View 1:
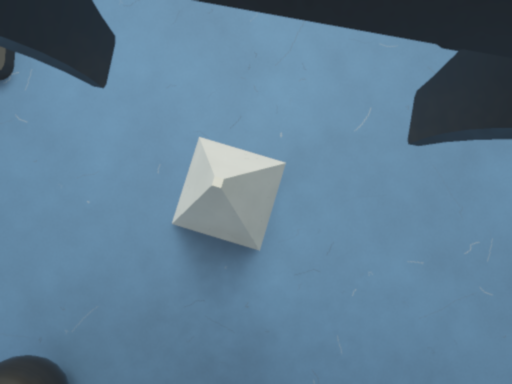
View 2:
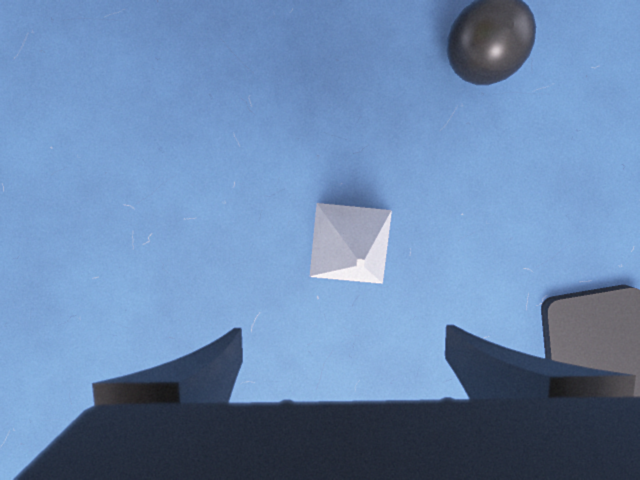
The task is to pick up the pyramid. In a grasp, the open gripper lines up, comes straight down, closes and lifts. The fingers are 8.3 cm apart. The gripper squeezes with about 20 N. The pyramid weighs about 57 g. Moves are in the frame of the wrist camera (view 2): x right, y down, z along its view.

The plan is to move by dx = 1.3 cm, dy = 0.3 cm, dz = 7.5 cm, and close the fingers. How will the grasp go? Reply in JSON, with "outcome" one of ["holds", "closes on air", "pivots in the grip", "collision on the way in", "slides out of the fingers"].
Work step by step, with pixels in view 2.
Open fingertips: [289, 315] and [426, 313]
Their height above the table: 4.0 cm
Way in: clear.
Between the pads: nothing. They close 1.8 cm to the side of it.
Answer: {"outcome": "closes on air"}
